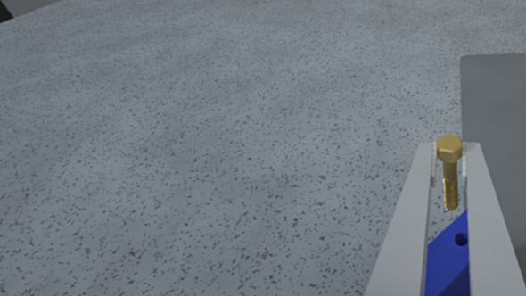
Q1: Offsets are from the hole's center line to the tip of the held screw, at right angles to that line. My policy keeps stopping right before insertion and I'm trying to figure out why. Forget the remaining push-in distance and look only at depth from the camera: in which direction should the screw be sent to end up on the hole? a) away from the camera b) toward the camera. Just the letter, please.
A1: b

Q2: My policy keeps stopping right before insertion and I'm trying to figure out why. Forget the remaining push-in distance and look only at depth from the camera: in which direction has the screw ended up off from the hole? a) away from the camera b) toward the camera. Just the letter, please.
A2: a

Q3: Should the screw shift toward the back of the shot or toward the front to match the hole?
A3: Toward the front

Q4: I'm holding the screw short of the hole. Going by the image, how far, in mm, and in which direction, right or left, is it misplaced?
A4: 4 mm, left

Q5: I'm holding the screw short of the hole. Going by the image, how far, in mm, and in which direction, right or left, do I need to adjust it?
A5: 4 mm, right

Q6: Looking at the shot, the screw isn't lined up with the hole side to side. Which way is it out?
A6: Left
